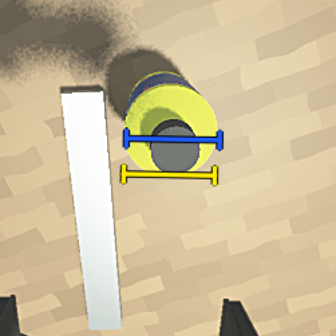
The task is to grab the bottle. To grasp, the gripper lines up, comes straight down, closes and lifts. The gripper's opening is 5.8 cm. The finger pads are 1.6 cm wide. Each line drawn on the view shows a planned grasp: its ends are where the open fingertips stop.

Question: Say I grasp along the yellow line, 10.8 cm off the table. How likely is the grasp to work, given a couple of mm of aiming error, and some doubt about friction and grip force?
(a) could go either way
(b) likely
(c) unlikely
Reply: c
